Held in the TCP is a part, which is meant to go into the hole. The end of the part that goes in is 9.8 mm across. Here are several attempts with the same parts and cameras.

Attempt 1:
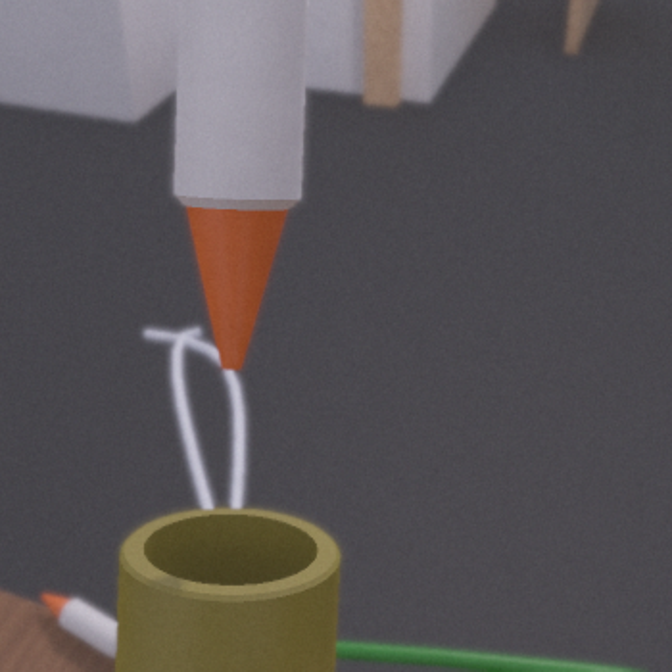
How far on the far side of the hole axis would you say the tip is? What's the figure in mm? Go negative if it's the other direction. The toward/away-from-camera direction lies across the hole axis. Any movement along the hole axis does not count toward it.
0.9
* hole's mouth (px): [231, 546]
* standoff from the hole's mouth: 17.1 mm

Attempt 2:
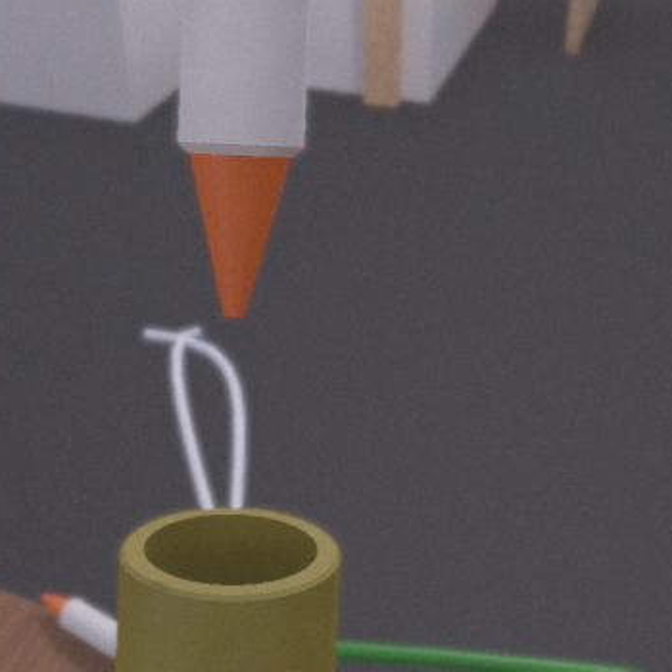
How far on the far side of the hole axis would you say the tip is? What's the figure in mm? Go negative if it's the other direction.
2.0
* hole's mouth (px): [231, 546]
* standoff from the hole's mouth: 22.1 mm

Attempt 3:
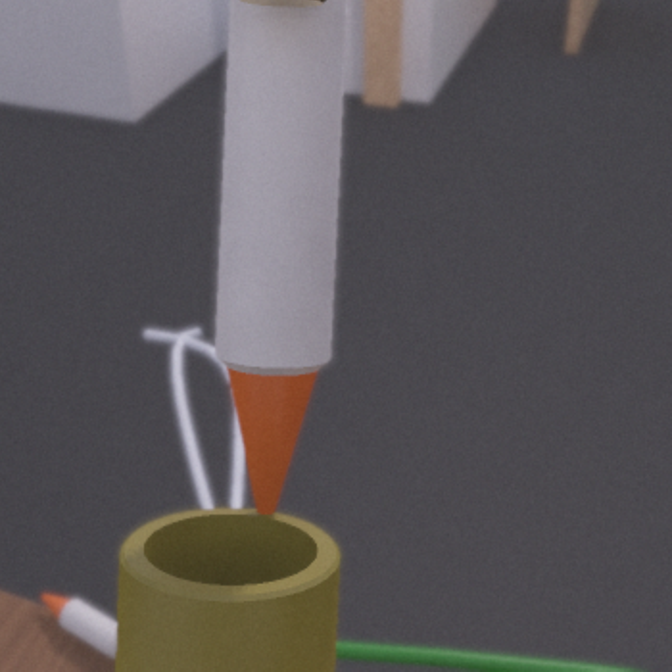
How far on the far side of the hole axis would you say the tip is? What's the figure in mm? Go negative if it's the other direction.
9.0
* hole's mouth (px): [231, 546]
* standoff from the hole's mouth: 0.2 mm

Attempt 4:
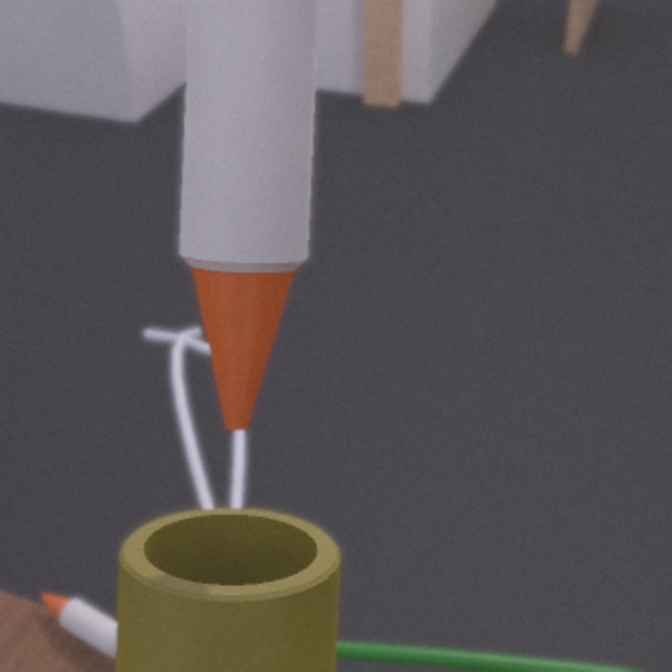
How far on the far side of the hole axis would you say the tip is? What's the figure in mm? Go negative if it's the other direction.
0.0
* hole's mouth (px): [231, 546]
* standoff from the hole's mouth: 11.6 mm

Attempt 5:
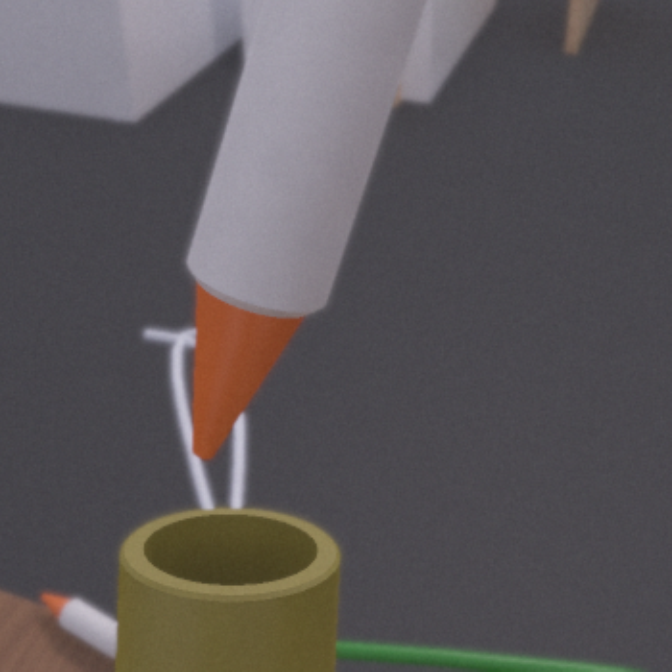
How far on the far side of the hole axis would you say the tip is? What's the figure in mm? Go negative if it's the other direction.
-8.3
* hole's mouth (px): [231, 546]
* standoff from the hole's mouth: 11.7 mm

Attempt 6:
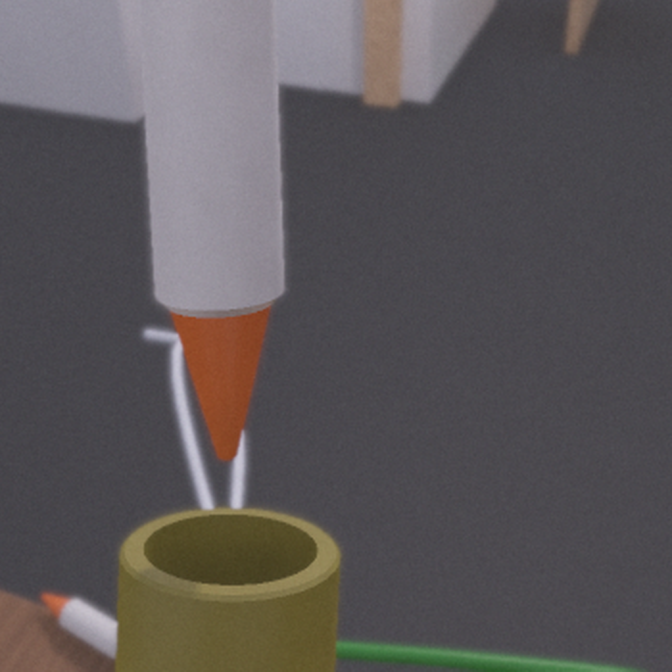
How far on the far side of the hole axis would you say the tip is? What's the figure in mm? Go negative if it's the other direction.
1.6
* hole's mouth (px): [231, 546]
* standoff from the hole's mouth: 8.3 mm

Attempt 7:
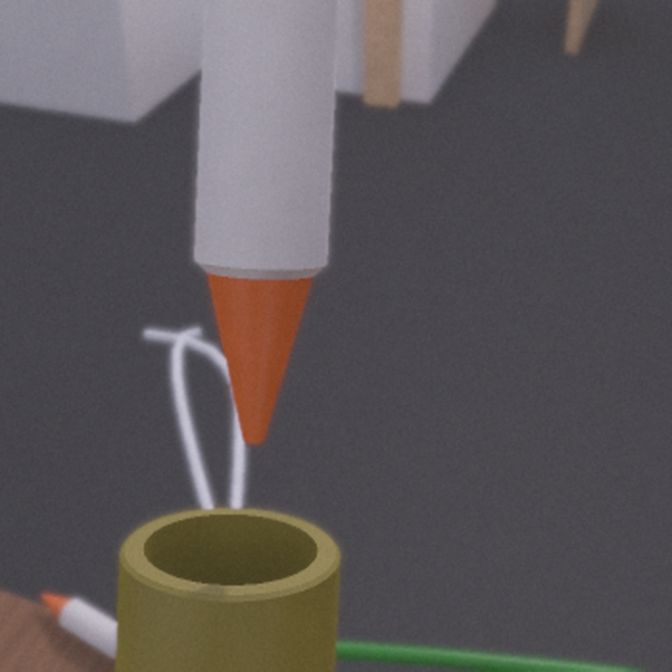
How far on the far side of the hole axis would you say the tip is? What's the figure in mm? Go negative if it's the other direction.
-3.7
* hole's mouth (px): [231, 546]
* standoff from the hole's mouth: 11.5 mm

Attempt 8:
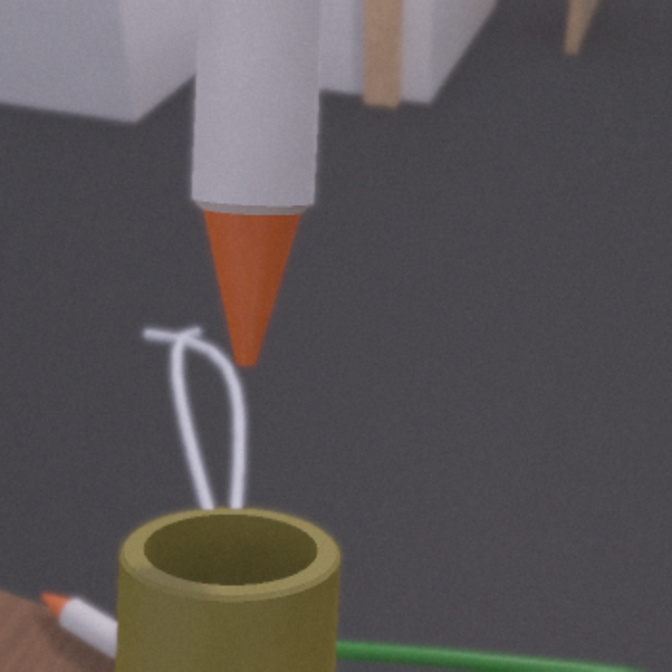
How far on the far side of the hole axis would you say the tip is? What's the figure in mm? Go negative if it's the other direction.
5.3
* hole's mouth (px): [231, 546]
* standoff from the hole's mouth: 16.7 mm
